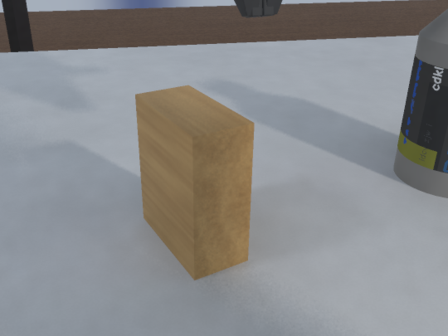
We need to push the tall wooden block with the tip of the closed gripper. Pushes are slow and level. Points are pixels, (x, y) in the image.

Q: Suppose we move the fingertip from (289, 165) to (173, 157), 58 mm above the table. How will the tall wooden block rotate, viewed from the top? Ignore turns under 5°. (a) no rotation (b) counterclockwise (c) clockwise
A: c
